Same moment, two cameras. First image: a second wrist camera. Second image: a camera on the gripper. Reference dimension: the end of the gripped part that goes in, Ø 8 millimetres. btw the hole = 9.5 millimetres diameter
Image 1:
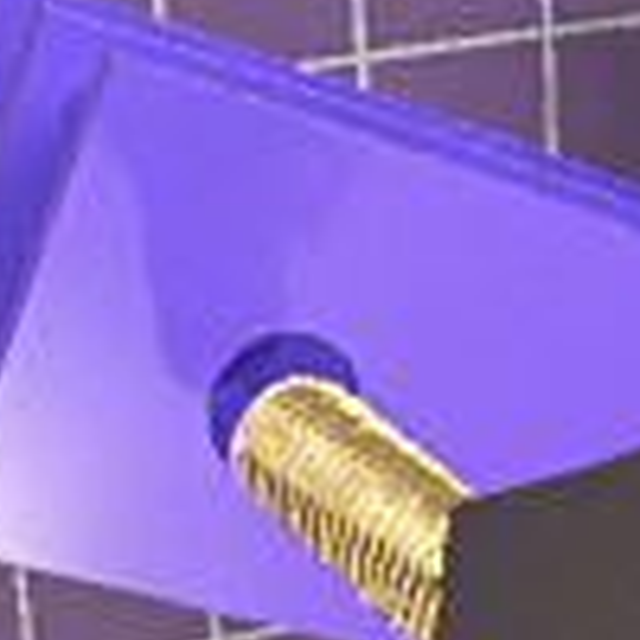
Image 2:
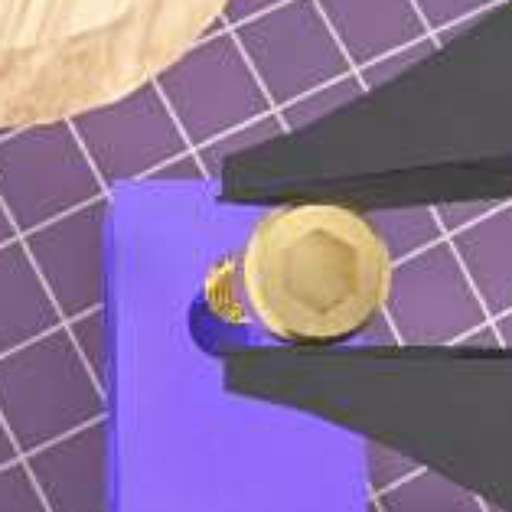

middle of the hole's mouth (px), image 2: (226, 320)
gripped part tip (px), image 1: (293, 440)
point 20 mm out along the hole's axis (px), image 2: (254, 296)
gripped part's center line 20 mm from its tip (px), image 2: (269, 281)
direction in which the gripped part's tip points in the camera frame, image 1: [-0.35, -0.51, 0.79]
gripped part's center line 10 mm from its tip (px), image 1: (376, 512)
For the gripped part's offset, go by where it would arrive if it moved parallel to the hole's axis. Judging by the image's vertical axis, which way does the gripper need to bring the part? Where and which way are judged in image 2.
Down
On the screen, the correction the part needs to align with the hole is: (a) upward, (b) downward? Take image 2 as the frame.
(b) downward
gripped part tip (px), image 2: (238, 288)
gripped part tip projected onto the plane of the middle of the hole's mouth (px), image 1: (245, 393)
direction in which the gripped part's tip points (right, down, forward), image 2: [0.03, -0.02, 1.00]
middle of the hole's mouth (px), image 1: (284, 408)
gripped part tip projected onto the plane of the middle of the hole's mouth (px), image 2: (228, 298)
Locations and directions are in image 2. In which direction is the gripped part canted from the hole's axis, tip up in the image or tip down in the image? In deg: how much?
7 degrees up
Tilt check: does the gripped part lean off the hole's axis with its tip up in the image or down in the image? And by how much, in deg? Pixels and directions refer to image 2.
7 degrees up
